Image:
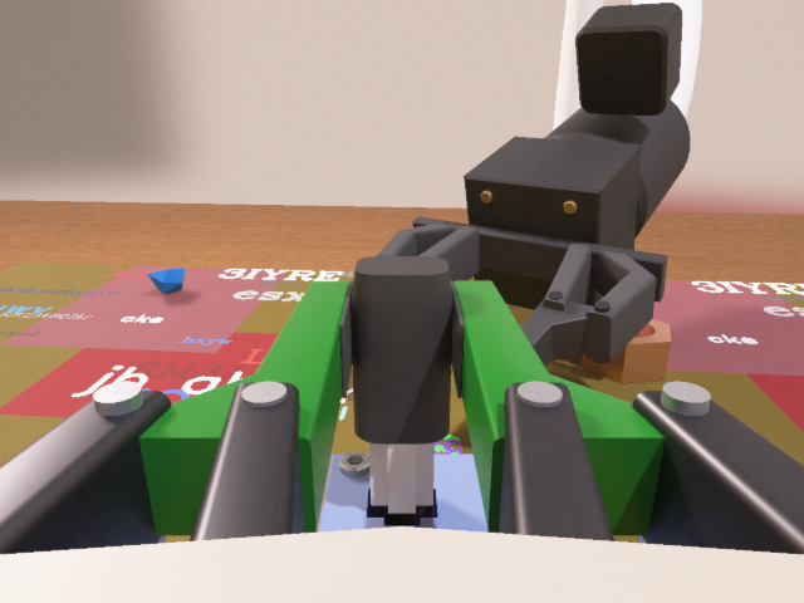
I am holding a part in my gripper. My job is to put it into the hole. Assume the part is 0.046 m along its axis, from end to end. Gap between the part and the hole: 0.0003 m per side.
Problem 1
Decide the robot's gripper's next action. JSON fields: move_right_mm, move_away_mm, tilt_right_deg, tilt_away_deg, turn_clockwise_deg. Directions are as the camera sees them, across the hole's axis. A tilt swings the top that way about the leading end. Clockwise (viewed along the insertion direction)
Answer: {"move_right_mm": 0.0, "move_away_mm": 0.2, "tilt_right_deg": 0, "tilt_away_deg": 0, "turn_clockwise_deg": 0}
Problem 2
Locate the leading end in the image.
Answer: x=401, y=494
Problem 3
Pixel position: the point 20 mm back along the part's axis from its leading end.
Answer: x=401, y=402
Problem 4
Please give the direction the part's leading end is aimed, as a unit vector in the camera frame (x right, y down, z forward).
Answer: [0.00, 0.94, 0.34]
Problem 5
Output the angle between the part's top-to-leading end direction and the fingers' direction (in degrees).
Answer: 90 deg
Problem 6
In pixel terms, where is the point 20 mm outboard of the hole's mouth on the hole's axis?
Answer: x=402, y=411
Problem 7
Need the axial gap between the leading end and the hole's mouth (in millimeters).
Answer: 2.0 mm
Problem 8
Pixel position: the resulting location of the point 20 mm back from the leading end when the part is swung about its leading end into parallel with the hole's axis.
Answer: x=401, y=402
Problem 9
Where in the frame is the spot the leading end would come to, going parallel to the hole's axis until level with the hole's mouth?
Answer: x=401, y=503
